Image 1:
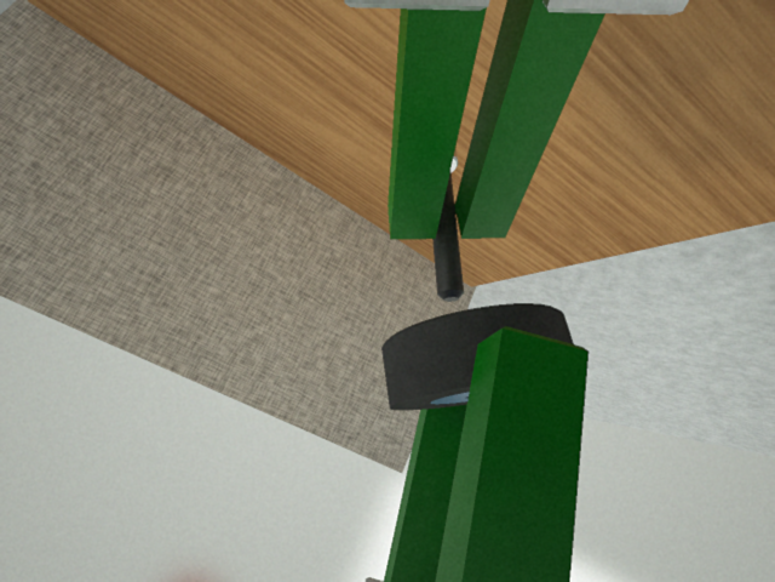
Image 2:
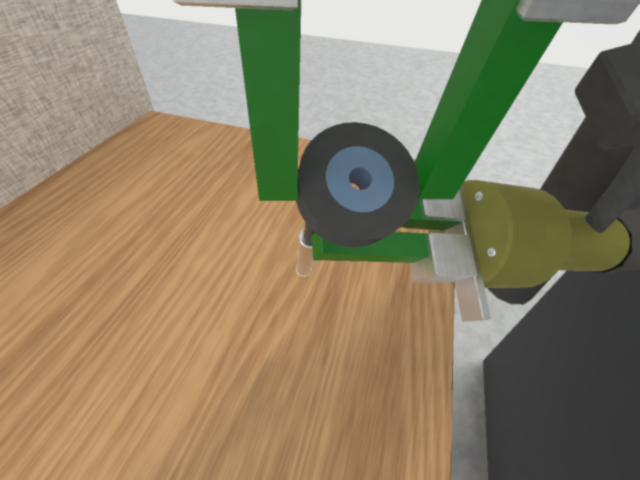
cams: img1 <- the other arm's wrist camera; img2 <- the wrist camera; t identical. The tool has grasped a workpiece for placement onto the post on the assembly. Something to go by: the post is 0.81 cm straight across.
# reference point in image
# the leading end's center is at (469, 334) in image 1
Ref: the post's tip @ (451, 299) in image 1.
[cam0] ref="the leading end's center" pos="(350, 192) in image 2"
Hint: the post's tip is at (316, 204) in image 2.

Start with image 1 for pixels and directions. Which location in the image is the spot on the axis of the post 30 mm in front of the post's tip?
(461, 403)
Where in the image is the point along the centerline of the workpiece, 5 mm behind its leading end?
(473, 353)
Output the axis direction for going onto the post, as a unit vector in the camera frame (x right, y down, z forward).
[-0.04, -0.94, 0.33]
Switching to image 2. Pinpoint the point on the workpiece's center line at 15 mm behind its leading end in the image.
(360, 178)
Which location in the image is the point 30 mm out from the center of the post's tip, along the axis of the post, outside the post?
(323, 171)
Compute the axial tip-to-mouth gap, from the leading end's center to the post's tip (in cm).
1.34 cm
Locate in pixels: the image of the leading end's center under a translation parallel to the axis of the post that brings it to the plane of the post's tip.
(344, 205)
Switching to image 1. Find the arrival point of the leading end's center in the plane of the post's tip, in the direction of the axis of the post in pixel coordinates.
(464, 285)
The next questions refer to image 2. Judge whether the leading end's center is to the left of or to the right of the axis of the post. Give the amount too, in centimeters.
right, 1.22 cm
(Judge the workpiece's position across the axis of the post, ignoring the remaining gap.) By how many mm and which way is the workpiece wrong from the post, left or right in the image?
12.2 mm right
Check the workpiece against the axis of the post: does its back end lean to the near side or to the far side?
near side
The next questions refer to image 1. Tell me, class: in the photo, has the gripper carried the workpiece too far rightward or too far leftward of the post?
It has carried it too far rightward.
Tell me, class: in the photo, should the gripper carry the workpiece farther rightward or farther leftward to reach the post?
It should carry it farther leftward.
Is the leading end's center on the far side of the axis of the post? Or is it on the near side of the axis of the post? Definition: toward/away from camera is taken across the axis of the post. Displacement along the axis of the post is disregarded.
near side
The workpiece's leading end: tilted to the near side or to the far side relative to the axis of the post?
far side
